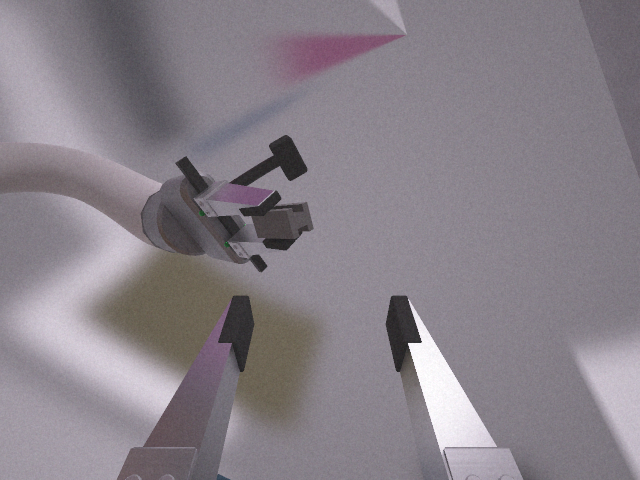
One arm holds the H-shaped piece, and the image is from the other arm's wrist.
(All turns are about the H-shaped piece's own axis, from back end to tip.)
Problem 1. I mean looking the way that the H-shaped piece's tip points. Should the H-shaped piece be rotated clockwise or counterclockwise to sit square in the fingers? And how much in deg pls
clockwise, 20°
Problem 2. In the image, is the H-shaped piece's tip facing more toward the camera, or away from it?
toward
